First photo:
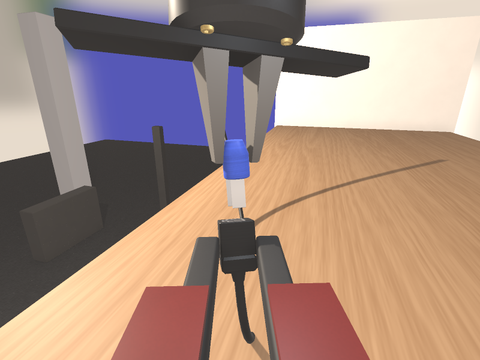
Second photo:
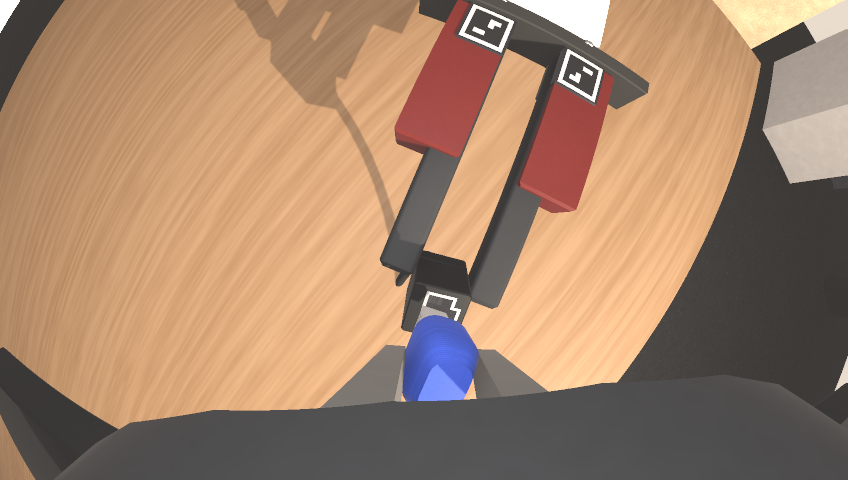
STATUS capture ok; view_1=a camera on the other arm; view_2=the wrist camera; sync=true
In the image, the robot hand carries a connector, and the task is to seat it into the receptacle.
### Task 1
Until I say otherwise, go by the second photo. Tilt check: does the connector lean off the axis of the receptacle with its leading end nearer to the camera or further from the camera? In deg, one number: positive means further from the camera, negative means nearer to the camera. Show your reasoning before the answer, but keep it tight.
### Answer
Leading end at [426, 328]
30 mm back along its center line: [443, 384]
If it were straight, that would be at [422, 416]
The difference has a component of 27.3 px nearer to the camera
At about 3.27 px/mm, that's 27.3 / 3.27 = 8.3 mm
Its tail end leans asin(8.3 / 30) = 16° that way, so its leading end points further from the camera
=> 16
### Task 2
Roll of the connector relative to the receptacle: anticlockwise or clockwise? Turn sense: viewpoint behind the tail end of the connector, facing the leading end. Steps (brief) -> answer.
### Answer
Across its leading end, its midline runs from [411, 323] to [441, 333]
Matched to the receptacle, that would run from [410, 324] to [442, 331]
So it's rolled about 6° clockwise
=> clockwise
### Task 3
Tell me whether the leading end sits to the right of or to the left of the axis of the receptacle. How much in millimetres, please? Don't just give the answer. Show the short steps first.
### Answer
Leading end at [426, 328], receptacle at [435, 314]
Gap along the axis ≈ 7.9 mm
Pushed straight in, it lands at [427, 311]
Its miss has a component of 8.2 px to the left
Scale that way ≈ 3.47 px/mm
Offset = 8.2 / 3.47 = 2.4 mm
=> left, 2.4 mm
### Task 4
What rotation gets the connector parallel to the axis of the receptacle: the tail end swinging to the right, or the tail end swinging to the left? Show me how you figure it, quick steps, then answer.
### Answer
Leading end at [426, 328]
30 mm back along its center line: [443, 384]
If it were straight, that would be at [422, 416]
The difference has a component of 19.5 px to the right
At about 5.23 px/mm, that's 19.5 / 5.23 = 3.7 mm
Its tail end leans asin(3.7 / 30) = 7° that way, so its leading end points to the left
=> left
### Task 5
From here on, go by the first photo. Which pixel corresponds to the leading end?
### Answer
[238, 204]
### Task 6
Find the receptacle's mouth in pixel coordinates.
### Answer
[234, 220]
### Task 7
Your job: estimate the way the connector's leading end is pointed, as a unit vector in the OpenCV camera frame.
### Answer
[0.07, 0.97, 0.25]
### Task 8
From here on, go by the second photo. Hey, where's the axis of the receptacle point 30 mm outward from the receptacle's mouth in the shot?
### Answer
[434, 391]
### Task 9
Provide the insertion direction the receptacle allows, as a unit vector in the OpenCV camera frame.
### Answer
[0.03, -0.38, 0.93]
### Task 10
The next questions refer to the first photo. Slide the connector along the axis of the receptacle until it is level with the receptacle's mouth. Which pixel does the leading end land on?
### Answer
[239, 219]
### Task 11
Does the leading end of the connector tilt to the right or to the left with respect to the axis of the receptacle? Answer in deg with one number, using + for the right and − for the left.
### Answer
1
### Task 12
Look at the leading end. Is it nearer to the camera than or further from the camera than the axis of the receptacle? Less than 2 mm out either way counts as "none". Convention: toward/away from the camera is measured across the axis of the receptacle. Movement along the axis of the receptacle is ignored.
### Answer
none
